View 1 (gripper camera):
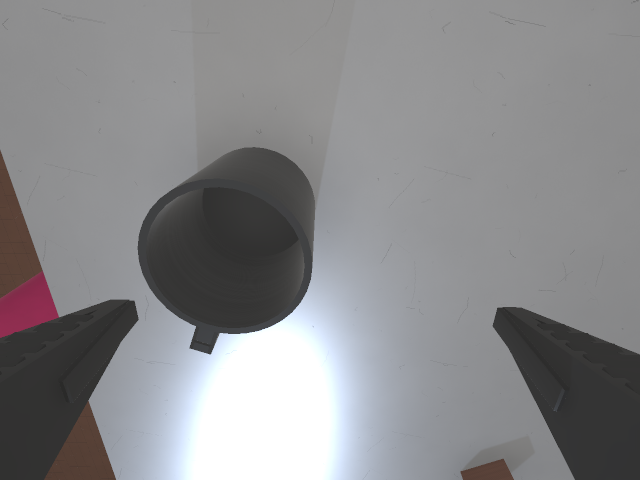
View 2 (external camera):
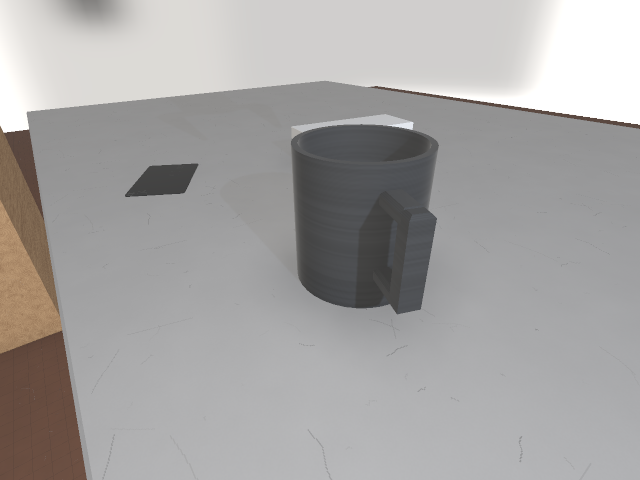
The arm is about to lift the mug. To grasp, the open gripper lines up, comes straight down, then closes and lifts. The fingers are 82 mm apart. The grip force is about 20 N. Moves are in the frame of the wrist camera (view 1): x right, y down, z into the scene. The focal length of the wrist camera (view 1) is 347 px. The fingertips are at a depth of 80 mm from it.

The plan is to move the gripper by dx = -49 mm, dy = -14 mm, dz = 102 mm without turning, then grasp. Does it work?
No.
